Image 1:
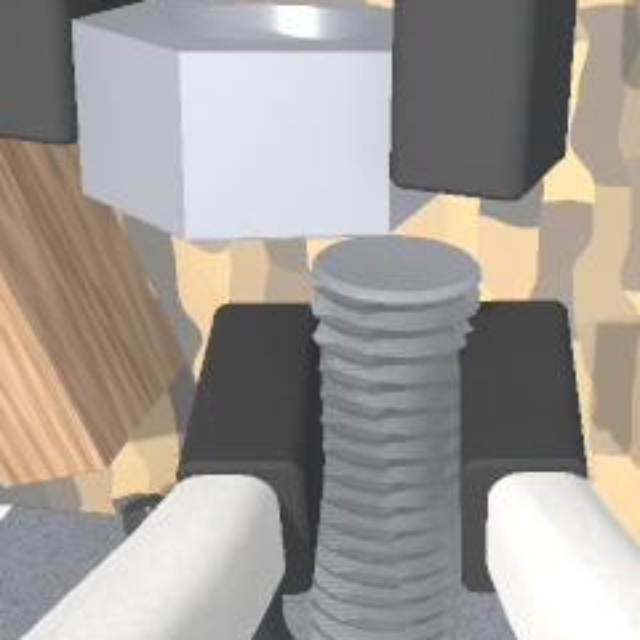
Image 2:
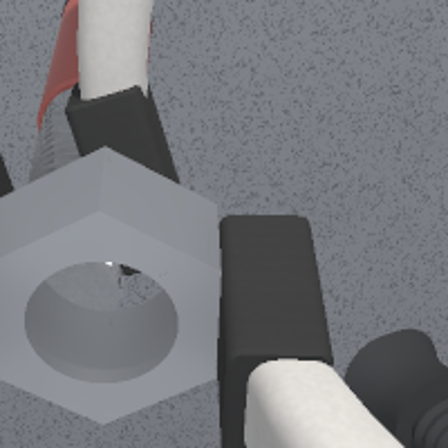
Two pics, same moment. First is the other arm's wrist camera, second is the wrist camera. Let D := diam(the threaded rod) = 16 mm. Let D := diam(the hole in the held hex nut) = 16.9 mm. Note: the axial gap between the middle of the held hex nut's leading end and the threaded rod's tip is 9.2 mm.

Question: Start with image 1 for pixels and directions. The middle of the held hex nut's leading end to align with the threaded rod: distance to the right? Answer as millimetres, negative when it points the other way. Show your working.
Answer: Leading end at [270, 192], threaded rod at [396, 261]
Gap along the axis ≈ 9.2 mm
Pushed straight on, it lands at [271, 298]
Its miss has a component of 124.8 px to the left
Scale that way ≈ 11.52 px/mm
Offset = 124.8 / 11.52 = 10.8 mm
Answer: 10.8
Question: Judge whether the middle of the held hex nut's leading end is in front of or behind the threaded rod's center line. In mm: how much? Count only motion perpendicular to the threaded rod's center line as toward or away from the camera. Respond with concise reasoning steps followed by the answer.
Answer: Image 1: leading end at [270, 192], threaded rod at [396, 261]
Image 2: leading end at [106, 254], threaded rod at [61, 295]
Let g be the gap along the axis, d the offset away from image 1's camera, and s the offset to the right in image 1
s ≈ -10.8 mm
In image 1 it looks 5.2 mm out along the axis: 0.94 g + 0.35 d + 0.02 s = 5.2
In image 2 it looks 4.5 mm across the axis (right is positive): 0.52 d - 0.86 s = 4.5
Solving: g = 9.2 mm, d = -9.2 mm
Answer: In front, 9.2 mm
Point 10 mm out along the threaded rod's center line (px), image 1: [400, 154]
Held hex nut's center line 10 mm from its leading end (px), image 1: [269, 68]
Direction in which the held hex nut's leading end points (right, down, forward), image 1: [-0.04, 0.92, 0.40]
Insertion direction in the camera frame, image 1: [-0.05, 0.90, 0.43]
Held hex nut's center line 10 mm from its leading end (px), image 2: [102, 305]
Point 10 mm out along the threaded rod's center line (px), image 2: [53, 341]
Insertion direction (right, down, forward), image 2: [0.03, -0.56, 0.83]
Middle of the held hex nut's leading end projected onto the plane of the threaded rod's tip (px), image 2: [111, 214]
